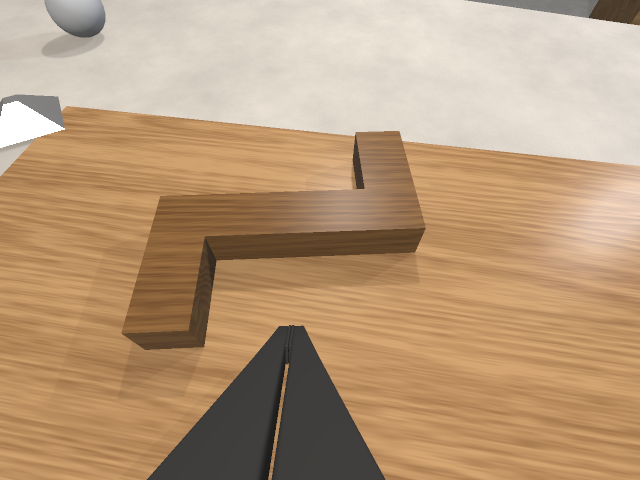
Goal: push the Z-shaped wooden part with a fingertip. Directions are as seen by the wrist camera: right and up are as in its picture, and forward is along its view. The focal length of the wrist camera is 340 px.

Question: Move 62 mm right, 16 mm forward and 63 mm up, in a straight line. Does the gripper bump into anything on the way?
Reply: No

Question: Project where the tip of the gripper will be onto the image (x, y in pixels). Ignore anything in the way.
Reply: (436, 180)
